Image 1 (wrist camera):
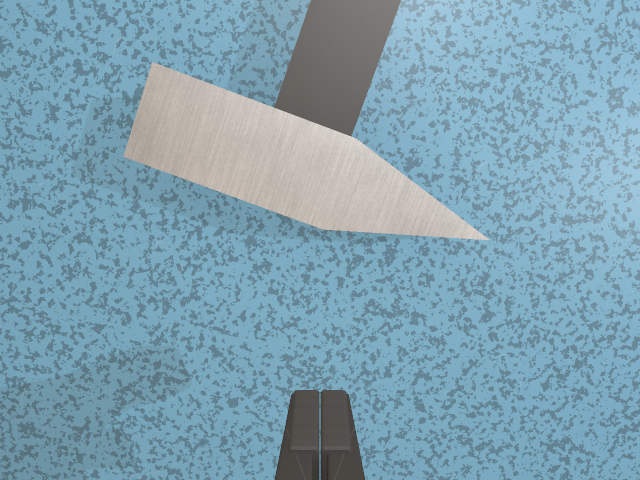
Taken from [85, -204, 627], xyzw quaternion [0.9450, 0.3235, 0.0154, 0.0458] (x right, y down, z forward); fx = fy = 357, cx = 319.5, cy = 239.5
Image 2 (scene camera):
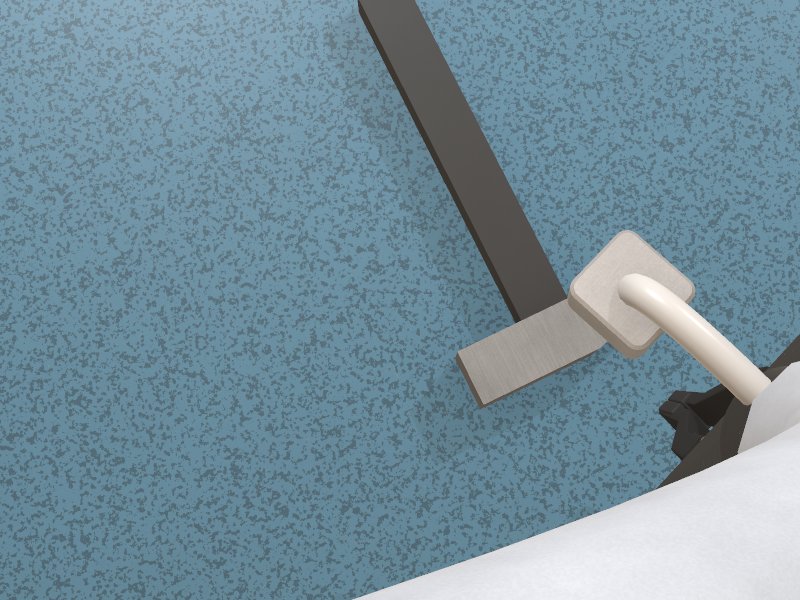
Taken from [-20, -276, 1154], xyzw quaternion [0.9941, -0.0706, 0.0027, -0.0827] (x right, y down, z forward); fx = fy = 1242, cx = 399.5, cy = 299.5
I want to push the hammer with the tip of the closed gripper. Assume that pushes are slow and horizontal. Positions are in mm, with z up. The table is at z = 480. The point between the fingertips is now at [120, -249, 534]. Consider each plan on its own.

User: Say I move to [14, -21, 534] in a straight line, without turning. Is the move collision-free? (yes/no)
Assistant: yes

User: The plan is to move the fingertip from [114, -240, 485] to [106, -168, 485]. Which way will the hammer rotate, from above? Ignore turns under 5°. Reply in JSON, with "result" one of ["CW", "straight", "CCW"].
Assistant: {"result": "CCW"}

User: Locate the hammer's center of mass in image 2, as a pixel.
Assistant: [540, 321]
